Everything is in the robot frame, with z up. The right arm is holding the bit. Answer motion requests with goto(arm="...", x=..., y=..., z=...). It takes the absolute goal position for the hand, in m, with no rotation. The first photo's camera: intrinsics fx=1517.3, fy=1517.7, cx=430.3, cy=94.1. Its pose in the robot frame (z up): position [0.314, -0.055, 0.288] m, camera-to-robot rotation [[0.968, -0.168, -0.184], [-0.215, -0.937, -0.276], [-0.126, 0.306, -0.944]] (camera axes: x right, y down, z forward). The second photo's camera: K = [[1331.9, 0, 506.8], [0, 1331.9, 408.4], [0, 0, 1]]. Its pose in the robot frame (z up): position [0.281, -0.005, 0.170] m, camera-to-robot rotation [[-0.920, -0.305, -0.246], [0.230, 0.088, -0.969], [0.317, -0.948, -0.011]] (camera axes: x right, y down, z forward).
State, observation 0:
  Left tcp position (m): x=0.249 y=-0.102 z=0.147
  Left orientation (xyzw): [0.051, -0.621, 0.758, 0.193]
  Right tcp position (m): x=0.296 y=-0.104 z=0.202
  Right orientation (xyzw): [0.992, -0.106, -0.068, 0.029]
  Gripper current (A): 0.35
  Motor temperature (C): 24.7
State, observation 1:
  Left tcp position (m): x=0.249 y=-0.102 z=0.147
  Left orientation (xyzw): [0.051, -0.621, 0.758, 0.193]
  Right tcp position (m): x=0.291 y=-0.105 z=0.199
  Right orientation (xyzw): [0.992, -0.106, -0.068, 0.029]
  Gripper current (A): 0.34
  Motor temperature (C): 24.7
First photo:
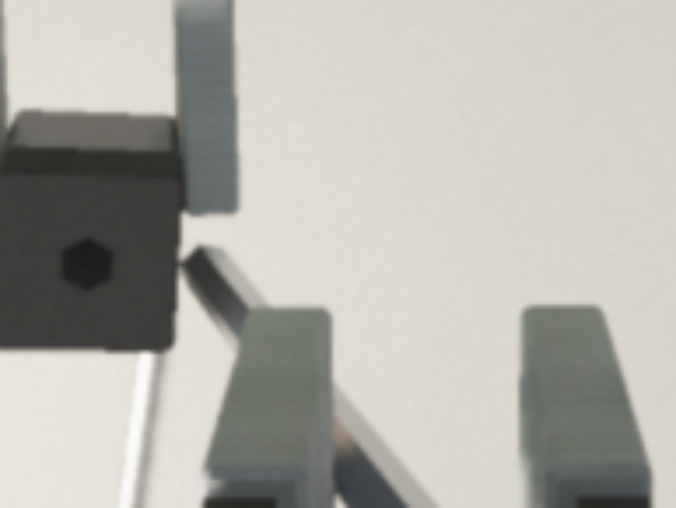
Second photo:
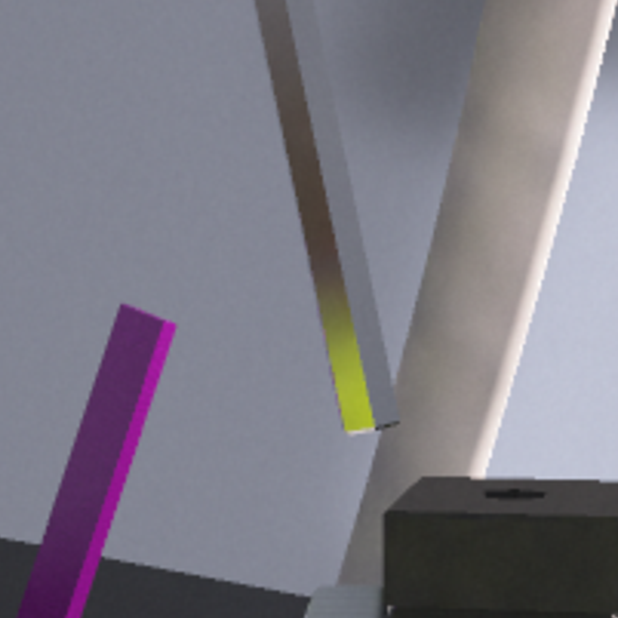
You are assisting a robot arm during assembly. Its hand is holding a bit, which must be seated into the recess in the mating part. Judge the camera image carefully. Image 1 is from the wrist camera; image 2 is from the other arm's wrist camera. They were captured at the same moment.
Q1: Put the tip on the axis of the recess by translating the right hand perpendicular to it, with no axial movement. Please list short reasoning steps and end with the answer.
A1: Now at x=0.291 y=-0.105 z=0.199
Move by x=-0.010 y=0.001 z=0.003
x: 0.291 - 0.010 = 0.281
y: -0.105 + 0.001 = -0.104
z: 0.199 + 0.003 = 0.202
=> goto(arm="right", x=0.281, y=-0.104, z=0.202)
